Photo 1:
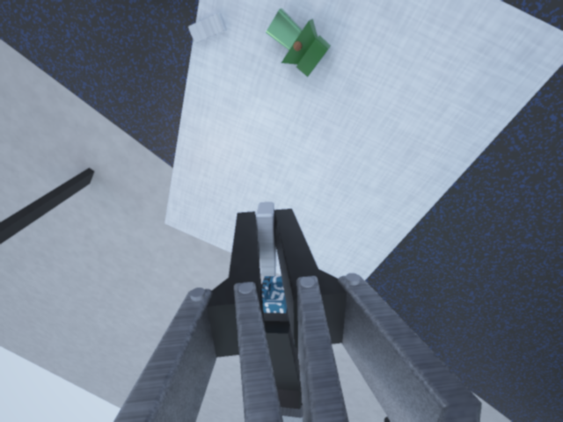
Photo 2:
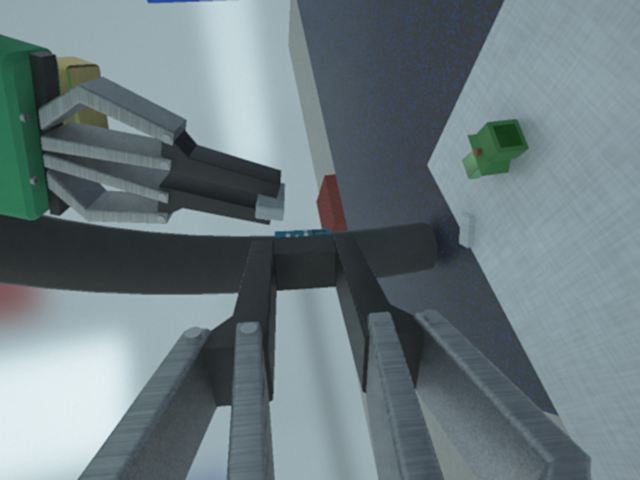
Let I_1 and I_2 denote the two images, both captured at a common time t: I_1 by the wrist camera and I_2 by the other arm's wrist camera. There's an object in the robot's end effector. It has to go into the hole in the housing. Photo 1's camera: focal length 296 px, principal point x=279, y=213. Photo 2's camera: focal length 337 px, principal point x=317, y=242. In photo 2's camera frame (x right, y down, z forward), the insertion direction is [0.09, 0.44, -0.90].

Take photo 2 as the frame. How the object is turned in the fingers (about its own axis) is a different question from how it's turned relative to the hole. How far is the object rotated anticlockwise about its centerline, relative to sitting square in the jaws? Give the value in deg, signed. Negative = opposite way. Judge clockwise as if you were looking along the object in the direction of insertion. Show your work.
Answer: Across its leading end, its midline runs from x=257, y=212 to x=282, y=215
Square in the fingers, that would run from x=257, y=211 to x=281, y=217
So it's rolled about 8° clockwise
Answer: -8
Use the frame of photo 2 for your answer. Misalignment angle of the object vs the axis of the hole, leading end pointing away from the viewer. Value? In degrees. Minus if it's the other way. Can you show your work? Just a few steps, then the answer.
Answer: Leading end at x=269, y=214
20 mm back along its center line: x=271, y=198
If it were straight, that would be at x=270, y=202
The difference has a component of 4.3 px toward the viewer
At about 1.53 px/mm, that's 4.3 / 1.53 = 2.8 mm
Its back end leans asin(2.8 / 20) = 8° that way, so its leading end points away from the viewer
Answer: 8
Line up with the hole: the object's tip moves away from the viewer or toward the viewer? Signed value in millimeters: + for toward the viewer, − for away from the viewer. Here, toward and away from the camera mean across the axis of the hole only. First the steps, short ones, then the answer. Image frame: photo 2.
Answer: Photo 2: leading end at x=269, y=214, hole at x=302, y=247
Photo 1: leading end at x=268, y=268, hole at x=273, y=288
Let g be the gap along the axis, d the offset away from photo 2's camera, and s the offset to the right in photo 2
s ≈ -17.4 mm
In photo 2 it looks 20.9 mm out along the axis: 0.45 g - 0.89 d - 0.1 s = 20.9
In photo 1 it looks 11.4 mm out along the axis: 0.77 g + 0.21 d + 0.6 s = 11.4
Solving: g = 30.1 mm, d = -6.3 mm
Answer: -6.3
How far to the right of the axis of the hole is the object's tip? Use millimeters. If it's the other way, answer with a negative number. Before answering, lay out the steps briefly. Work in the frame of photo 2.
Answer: Leading end at x=269, y=214, hole at x=302, y=247
Gap along the axis ≈ 30.0 mm
Pushed straight in, it lands at x=267, y=236
Its miss has a component of 35.1 px to the left
Scale that way ≈ 2.01 px/mm
Offset = 35.1 / 2.01 = 17.5 mm
Answer: -17.5
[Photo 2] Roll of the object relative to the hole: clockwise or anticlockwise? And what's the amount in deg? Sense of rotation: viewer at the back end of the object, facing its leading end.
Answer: 10° anticlockwise
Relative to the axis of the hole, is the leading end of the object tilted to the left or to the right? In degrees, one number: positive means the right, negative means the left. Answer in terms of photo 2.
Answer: -1
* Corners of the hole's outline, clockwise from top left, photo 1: x=269, y=280, x=283, y=280, x=277, y=298, x=263, y=298
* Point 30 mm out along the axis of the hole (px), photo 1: x=264, y=251
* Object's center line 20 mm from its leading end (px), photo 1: x=267, y=237
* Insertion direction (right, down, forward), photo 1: [0.18, 0.88, 0.43]
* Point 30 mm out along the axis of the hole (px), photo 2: x=300, y=224
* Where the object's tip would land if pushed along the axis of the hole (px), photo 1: x=278, y=308
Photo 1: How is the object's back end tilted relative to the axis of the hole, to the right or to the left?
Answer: Right
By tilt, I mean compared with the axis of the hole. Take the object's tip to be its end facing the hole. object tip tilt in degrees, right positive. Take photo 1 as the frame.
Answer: -8
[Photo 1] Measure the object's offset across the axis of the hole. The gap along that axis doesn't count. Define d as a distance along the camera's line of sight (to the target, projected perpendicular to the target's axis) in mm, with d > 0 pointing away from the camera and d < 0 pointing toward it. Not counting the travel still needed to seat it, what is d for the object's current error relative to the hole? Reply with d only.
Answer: -18.5
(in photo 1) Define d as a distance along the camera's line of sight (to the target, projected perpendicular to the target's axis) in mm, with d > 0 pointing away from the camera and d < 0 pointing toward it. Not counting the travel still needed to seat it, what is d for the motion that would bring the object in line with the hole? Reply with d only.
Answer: 18.5
